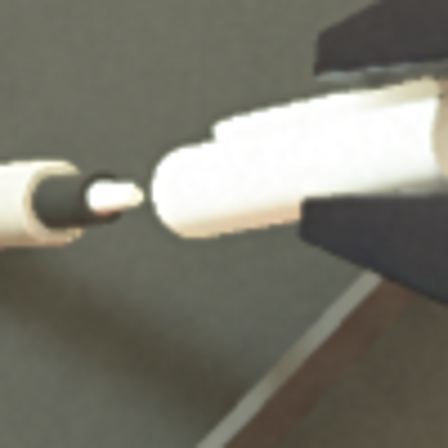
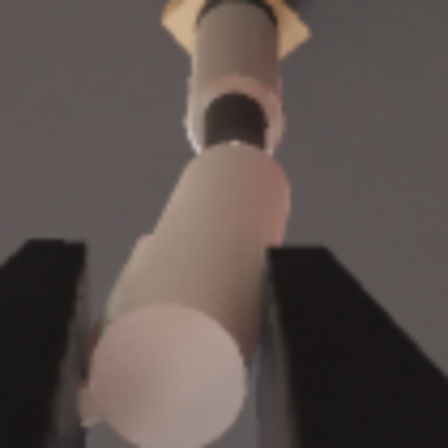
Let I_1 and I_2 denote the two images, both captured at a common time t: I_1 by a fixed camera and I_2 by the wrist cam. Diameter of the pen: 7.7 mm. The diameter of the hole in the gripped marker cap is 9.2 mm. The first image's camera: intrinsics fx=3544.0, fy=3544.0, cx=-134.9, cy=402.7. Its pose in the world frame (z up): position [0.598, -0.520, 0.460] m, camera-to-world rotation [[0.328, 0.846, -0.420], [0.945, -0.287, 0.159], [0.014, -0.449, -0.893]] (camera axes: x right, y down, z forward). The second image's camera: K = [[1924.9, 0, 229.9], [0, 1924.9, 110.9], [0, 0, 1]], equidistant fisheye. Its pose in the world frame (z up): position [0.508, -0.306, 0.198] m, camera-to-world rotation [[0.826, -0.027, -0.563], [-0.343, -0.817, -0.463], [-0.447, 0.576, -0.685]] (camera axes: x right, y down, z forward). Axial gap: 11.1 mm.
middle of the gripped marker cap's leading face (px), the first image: [190, 194]
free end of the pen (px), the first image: [134, 195]
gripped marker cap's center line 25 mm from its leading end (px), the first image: [306, 171]
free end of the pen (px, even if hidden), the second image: [234, 182]
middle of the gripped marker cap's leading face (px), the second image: [234, 196]
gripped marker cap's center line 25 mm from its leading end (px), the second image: [210, 263]
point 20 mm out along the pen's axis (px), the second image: [233, 246]
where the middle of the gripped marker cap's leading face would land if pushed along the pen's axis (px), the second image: [234, 163]
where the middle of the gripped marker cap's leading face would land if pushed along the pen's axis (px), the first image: [149, 197]

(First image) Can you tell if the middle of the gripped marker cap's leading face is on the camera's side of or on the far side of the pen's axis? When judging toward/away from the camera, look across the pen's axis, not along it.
far side

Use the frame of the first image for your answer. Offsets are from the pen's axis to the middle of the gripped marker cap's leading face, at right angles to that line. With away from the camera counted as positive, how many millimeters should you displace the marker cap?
-2.1 mm

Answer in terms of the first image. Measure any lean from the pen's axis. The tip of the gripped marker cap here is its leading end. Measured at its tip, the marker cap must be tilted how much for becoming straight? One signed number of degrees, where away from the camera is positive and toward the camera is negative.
+5°

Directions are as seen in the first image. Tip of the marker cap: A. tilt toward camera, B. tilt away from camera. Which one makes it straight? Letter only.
B

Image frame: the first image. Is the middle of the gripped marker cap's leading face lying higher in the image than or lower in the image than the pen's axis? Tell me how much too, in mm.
0.4 mm lower

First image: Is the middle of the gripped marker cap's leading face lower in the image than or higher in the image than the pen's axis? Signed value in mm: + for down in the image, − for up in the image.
0.4

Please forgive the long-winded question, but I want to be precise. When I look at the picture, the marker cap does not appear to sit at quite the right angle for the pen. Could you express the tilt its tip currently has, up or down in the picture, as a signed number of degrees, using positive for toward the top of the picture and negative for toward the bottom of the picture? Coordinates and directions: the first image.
-4°

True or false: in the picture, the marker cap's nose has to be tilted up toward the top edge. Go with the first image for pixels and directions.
True
